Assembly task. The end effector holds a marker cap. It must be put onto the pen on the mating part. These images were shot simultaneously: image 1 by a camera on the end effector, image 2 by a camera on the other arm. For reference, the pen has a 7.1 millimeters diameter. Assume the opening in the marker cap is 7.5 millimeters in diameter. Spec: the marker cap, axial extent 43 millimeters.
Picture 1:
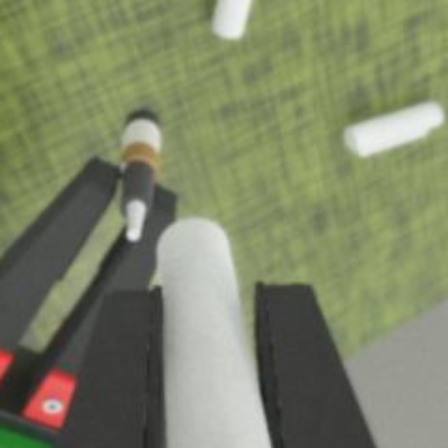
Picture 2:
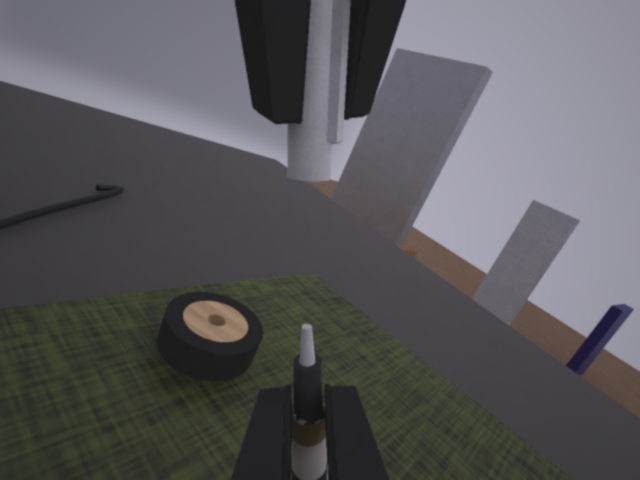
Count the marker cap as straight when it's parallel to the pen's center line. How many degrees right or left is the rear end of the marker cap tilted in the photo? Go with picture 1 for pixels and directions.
3° right.
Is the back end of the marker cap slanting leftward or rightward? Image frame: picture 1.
It slants rightward.
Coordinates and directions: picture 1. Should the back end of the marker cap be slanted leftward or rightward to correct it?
It should be slanted leftward.
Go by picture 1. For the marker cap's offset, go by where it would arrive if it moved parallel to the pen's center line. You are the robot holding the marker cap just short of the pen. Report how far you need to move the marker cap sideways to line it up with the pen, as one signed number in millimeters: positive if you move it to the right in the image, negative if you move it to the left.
-9.7 mm
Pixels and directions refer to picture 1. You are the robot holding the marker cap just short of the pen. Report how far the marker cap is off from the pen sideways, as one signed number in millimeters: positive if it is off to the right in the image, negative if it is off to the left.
+9.7 mm
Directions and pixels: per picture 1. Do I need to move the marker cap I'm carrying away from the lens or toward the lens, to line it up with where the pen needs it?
I need to move it away from the lens.
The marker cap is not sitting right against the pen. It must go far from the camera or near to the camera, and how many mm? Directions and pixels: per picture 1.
Far from the camera, by 16.9 mm.
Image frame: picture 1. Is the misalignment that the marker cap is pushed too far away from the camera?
No
